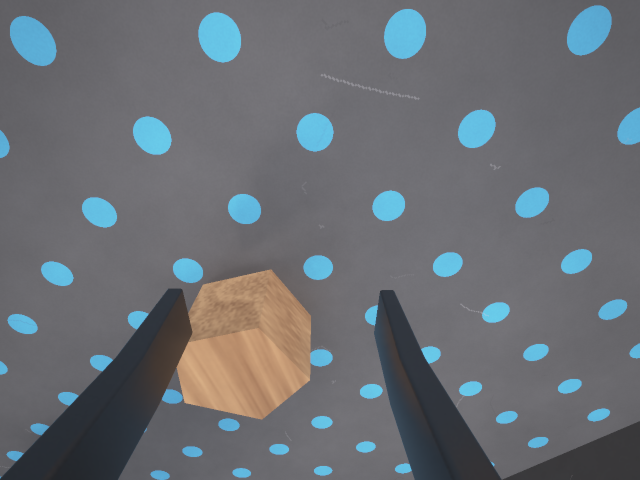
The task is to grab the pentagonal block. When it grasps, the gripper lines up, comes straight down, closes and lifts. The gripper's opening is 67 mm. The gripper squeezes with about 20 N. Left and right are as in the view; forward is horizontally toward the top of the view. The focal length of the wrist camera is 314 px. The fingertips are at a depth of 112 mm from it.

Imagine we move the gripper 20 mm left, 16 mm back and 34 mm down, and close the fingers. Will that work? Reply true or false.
true

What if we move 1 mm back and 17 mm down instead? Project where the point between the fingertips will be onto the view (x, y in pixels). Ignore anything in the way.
(286, 286)

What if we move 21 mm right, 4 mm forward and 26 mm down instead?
(336, 262)
